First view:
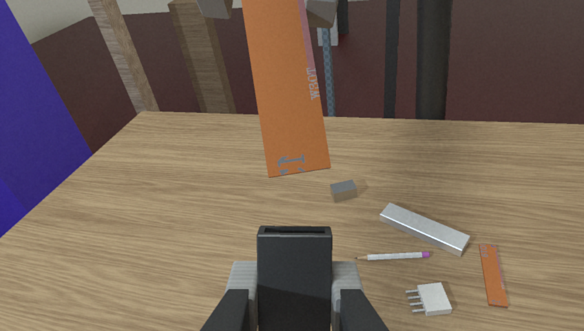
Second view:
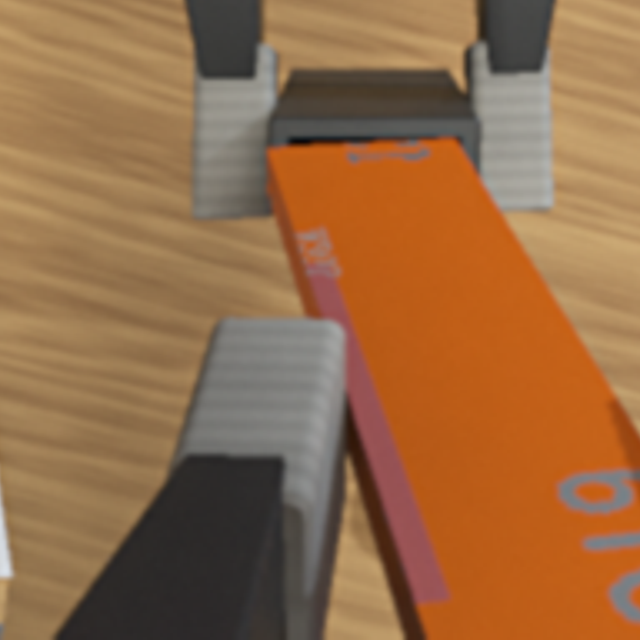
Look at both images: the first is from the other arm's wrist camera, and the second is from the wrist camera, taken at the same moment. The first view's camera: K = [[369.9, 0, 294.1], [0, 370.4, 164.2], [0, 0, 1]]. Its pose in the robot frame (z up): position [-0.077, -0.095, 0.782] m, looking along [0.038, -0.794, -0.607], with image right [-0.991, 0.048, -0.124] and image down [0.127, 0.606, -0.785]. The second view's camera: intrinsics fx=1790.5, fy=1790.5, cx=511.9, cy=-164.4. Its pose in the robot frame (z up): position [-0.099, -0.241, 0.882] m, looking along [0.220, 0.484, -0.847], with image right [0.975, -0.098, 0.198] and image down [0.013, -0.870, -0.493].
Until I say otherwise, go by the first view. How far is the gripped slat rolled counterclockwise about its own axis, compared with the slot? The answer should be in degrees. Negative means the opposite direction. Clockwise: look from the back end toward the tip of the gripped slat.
1
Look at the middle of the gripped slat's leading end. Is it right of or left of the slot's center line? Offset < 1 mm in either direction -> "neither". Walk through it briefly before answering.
Tip at x=299, y=173, slot at x=294, y=230
Gap along the axis ≈ 18.9 mm
Pushed straight in, it lands at x=299, y=232
Its miss has a component of 4.9 px right
Scale that way ≈ 3.19 px/mm
Offset = 4.9 / 3.19 = 1.5 mm
=> right
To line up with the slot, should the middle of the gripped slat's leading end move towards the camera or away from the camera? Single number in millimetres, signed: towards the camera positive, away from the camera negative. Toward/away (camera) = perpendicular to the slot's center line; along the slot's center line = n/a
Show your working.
Tip at x=299, y=173, slot at x=294, y=230
Gap along the axis ≈ 18.9 mm
Pushed straight in, it lands at x=299, y=232
Its miss has a component of 2.2 px towards the camera
Scale that way ≈ 1.15 px/mm
Offset = 2.2 / 1.15 = 1.9 mm
=> -1.9
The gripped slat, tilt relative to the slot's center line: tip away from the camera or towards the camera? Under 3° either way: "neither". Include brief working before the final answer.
If it were straight, the gripped slat would be seen about 78° from end-on
It's seen about 91° from end-on
Its back end leans 91 - 78 = 13° away from the camera, so its tip points towards the camera
=> towards
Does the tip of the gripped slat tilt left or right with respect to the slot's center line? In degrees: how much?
right, 9°
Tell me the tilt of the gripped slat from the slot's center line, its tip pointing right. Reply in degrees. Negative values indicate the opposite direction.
9
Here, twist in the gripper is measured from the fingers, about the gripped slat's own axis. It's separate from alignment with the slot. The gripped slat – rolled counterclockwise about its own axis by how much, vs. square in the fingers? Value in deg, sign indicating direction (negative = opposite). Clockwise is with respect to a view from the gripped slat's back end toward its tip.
-1
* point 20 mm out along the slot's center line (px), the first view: x=294, y=168
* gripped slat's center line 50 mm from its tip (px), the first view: x=274, y=12
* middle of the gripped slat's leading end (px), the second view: x=361, y=163
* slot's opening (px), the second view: x=374, y=157
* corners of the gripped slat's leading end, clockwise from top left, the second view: x=266, y=147, x=454, y=137, x=453, y=179, x=266, y=190
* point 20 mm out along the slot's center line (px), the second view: x=377, y=184
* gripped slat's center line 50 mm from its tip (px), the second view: x=473, y=406
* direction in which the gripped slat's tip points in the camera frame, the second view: [-0.24, -0.18, 0.95]
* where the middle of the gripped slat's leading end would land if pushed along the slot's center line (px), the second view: x=361, y=140
